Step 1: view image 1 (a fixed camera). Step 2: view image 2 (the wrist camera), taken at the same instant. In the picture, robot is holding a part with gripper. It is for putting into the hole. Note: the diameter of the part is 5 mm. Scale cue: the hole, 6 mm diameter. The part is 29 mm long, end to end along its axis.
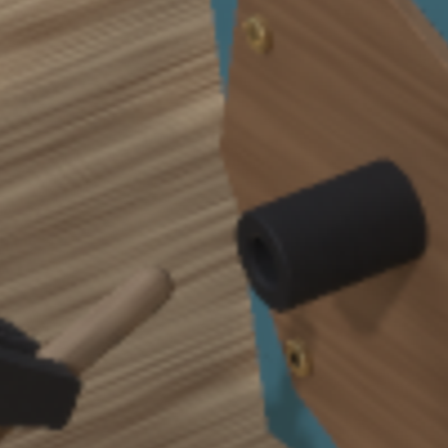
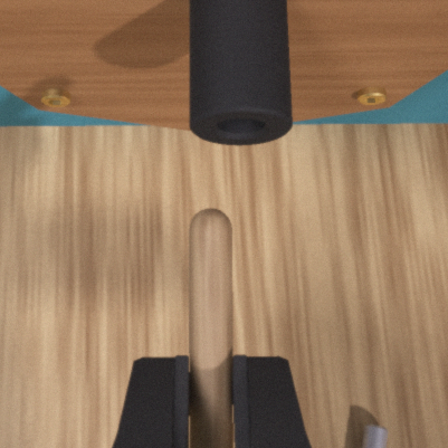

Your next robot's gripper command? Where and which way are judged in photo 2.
Tilt the part's rear end 21.6° toward the viewer, pivoting on its leading end. Shift the part 4 mm to the right and 1 mm away from the viewer. Then guide it straight in.
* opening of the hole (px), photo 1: [261, 263]
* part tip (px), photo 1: [168, 273]
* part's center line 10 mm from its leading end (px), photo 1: [101, 329]
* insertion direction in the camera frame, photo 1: [0.82, -0.31, 0.48]
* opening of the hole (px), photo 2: [241, 129]
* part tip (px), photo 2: [210, 208]
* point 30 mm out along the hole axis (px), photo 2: [247, 390]
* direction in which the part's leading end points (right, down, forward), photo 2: [0.00, -1.00, 0.06]
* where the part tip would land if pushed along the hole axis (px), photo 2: [209, 126]
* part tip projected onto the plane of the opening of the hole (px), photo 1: [244, 244]
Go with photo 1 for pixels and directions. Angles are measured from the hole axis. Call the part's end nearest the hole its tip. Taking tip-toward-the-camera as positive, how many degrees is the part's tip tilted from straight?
12.1 degrees
